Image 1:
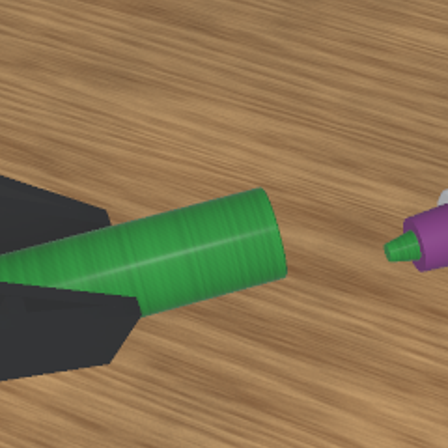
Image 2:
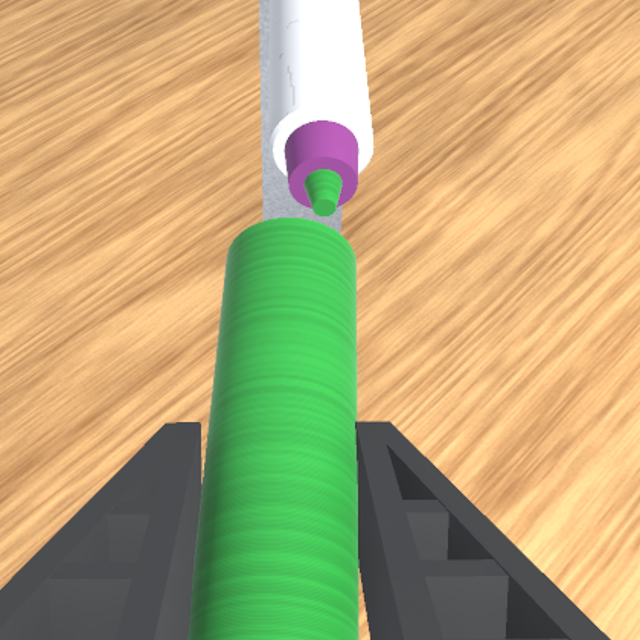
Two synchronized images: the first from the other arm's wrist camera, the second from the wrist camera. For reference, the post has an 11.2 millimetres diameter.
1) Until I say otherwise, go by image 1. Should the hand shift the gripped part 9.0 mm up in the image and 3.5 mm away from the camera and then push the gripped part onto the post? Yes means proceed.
No. That move goes the wrong way. Swing the gripped part's rear end 3° toward the camera, pivoting on its leading end. Move the gripped part 9.0 mm down in the image and 3.5 mm away from the camera. Then guide it straight on.
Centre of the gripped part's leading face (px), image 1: [274, 232]
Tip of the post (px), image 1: [387, 253]
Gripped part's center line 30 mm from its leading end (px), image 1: [100, 278]
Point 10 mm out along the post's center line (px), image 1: [334, 268]
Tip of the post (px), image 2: [324, 208]
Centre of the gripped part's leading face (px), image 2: [291, 262]
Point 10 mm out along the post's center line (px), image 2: [326, 257]
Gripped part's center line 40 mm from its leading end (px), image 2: [276, 559]
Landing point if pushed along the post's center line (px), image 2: [289, 163]
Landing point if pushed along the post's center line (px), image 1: [378, 202]
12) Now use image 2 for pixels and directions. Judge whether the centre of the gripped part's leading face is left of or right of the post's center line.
Left
